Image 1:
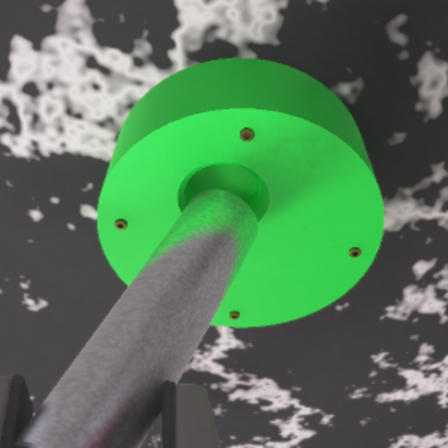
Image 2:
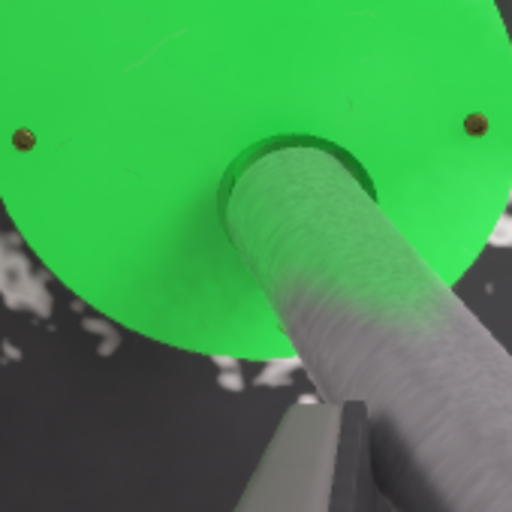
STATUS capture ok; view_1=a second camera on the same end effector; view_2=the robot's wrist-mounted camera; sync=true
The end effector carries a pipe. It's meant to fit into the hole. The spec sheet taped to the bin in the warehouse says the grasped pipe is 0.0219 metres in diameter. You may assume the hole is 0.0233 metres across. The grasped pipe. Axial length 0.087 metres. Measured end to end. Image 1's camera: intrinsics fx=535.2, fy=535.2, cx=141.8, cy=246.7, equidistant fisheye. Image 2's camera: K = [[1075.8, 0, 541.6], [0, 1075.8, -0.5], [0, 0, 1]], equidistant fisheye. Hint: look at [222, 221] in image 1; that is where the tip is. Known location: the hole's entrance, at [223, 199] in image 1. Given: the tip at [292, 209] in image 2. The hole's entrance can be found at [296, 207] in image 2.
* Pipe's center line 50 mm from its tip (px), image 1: [142, 347]
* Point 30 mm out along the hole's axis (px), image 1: [220, 273]
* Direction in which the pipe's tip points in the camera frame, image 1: [0.46, -0.61, 0.64]
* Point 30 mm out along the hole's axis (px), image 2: [289, 307]
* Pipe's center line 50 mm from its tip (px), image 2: [416, 382]
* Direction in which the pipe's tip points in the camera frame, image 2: [-0.49, -0.27, 0.83]
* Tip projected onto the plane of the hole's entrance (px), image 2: [293, 191]
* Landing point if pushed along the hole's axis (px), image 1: [222, 207]

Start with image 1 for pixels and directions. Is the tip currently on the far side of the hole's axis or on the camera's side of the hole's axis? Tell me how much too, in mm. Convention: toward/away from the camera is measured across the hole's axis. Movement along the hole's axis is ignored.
Far side, 3.0 mm

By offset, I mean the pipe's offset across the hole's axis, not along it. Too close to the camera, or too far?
Too far.

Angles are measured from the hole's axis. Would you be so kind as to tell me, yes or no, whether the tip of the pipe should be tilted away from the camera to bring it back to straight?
No

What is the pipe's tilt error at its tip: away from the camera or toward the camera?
The tip is off by 2° away from the camera.

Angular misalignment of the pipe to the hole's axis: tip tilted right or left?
Right

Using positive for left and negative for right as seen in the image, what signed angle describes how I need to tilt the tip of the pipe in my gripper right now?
20°
